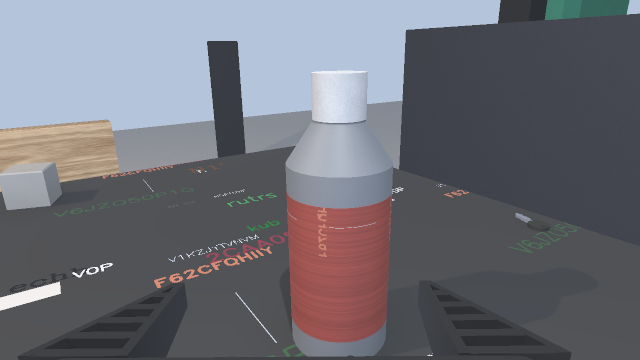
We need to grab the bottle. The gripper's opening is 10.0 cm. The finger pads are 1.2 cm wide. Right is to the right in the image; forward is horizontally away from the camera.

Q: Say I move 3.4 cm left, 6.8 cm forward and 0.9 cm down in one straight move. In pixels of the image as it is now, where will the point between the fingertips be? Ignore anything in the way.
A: [250, 241]

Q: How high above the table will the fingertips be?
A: 5.5 cm

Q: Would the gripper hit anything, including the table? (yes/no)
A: yes

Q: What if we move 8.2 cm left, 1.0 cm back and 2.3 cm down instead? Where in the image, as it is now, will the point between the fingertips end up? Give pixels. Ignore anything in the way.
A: [109, 355]

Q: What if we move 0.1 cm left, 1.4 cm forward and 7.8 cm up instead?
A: [295, 106]
